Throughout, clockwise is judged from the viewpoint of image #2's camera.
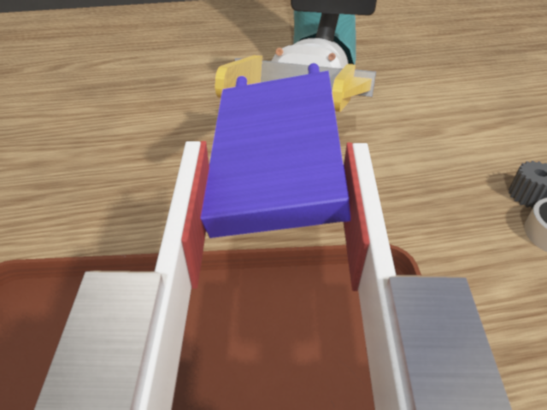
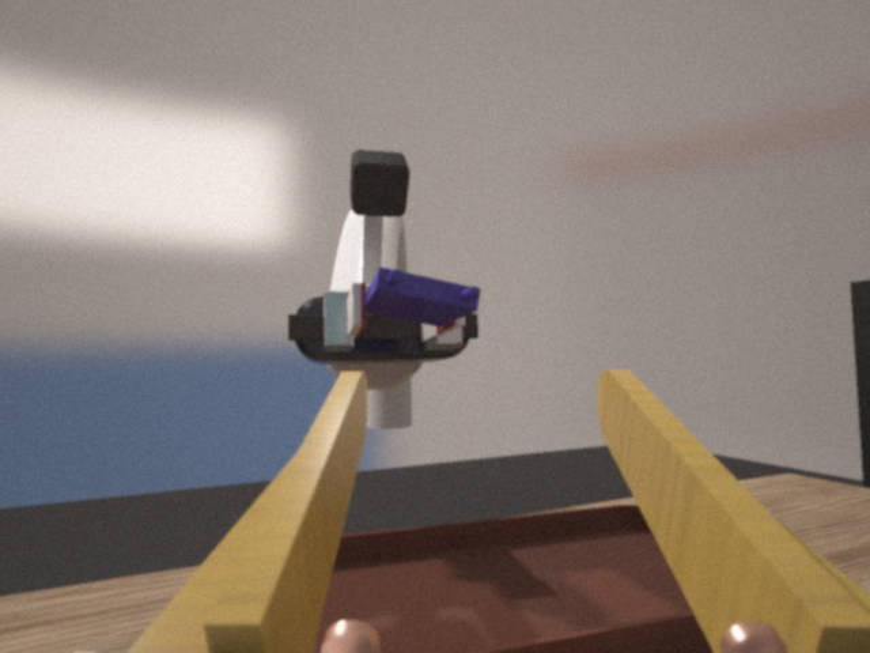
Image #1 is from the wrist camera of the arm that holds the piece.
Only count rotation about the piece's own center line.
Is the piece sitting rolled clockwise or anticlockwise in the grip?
clockwise
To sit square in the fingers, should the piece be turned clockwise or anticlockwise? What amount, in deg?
anticlockwise, 11.6 degrees
